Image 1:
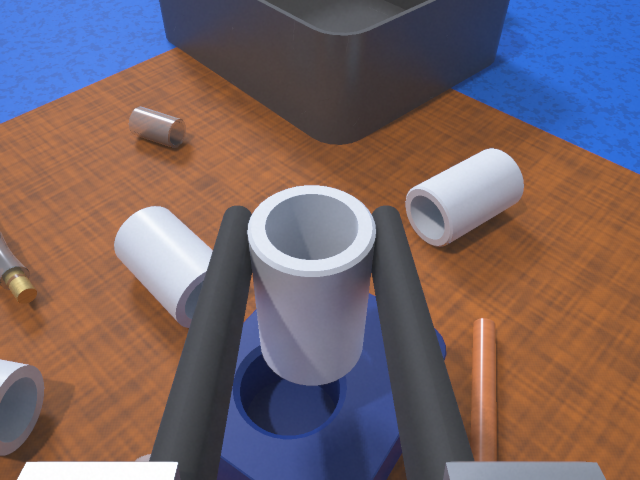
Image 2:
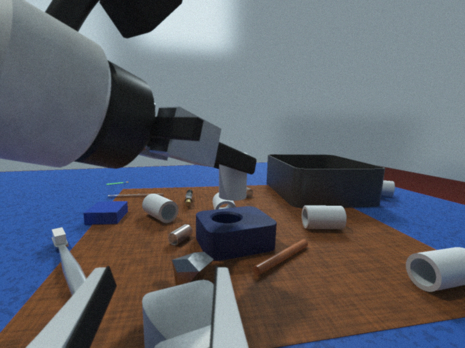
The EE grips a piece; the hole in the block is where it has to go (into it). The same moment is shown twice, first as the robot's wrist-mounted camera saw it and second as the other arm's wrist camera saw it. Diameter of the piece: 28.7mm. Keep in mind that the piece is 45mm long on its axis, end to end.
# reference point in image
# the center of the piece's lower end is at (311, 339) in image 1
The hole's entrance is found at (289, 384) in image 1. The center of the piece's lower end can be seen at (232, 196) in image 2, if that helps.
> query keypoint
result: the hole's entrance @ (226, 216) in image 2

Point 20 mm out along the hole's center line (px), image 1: (287, 348)
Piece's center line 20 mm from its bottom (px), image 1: (311, 295)
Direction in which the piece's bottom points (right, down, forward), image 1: [0.00, 0.69, 0.73]
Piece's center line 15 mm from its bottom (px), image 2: (232, 182)
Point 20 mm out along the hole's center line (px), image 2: (226, 199)
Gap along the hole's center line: 23.9 mm
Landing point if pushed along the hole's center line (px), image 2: (232, 218)
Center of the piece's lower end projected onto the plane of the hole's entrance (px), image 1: (311, 382)
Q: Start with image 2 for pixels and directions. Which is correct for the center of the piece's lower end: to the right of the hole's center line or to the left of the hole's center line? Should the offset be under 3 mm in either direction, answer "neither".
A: Right
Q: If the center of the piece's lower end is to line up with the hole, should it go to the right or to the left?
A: Left
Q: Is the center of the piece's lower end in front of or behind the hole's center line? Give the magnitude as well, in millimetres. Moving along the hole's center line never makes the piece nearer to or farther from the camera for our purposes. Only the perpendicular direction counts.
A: 3.4 mm in front
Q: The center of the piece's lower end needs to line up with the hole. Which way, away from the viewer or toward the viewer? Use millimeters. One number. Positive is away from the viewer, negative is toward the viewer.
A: 3.4
